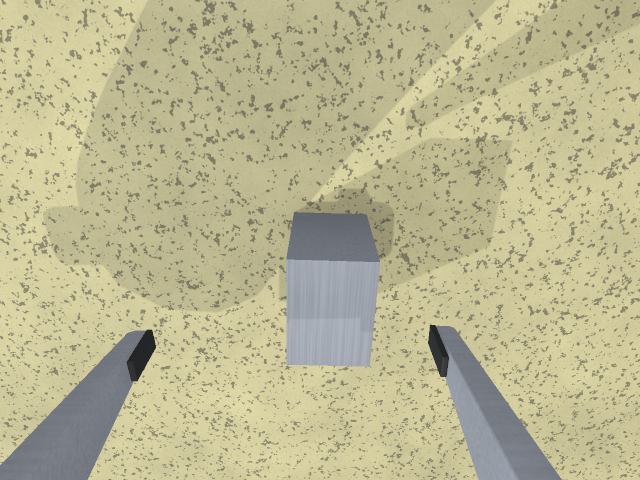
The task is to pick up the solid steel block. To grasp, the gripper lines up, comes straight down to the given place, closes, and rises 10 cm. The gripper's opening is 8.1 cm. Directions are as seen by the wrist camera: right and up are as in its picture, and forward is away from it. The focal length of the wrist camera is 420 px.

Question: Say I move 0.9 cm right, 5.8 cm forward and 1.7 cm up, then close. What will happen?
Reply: It's held firmly, and lifts cleanly.

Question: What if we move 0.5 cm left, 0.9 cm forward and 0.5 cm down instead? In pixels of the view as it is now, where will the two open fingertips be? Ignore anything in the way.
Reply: [150, 346] and [406, 342]

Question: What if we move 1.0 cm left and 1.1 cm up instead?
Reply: [122, 301] and [396, 297]

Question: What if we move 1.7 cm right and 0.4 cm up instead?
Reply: [211, 324] and [485, 320]

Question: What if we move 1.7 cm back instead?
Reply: [128, 353] and [446, 349]
